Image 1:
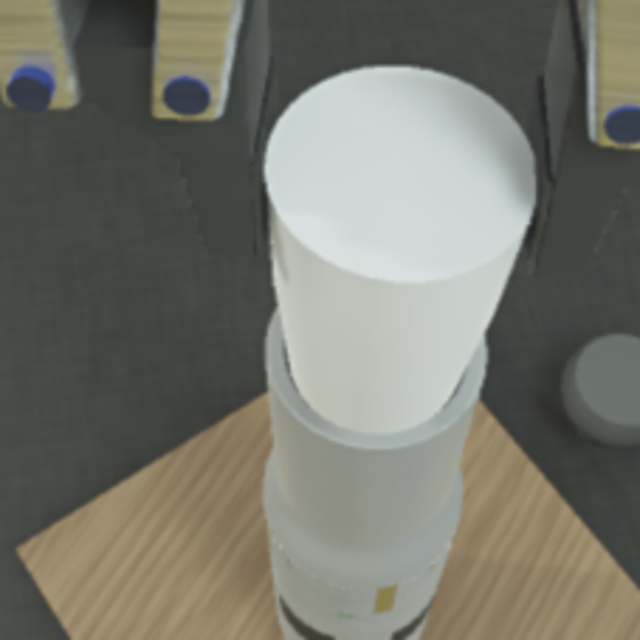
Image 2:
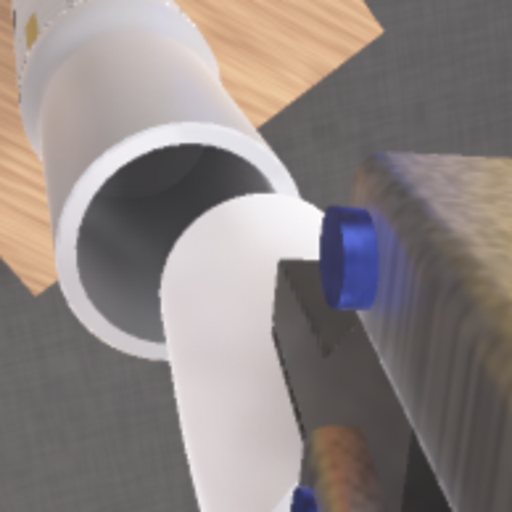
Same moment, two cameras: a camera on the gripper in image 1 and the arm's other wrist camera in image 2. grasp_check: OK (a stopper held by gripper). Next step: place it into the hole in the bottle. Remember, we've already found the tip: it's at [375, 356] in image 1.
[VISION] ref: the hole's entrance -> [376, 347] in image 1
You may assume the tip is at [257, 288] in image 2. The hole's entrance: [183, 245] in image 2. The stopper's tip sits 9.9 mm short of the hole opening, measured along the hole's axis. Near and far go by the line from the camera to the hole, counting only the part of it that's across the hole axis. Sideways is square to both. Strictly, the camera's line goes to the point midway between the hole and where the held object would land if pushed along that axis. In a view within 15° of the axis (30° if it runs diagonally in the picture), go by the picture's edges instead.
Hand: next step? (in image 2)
Shift the stopper 0.0061 m to the left and 0.0035 m nearer to the camera. Then push it straight in.
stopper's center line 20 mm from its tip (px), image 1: [386, 279]
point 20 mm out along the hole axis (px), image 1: [383, 275]
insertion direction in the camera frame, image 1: [-0.02, 0.47, 0.89]
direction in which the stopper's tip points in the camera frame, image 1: [-0.04, 0.46, 0.89]
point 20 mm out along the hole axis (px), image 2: [221, 338]
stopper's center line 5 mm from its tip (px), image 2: [270, 310]
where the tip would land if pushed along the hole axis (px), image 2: [235, 246]
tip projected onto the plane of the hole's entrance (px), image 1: [372, 388]

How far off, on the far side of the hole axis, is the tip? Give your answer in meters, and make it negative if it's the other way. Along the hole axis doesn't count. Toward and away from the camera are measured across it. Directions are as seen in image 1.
-0.0070

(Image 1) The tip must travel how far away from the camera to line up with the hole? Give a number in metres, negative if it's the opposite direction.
0.0070
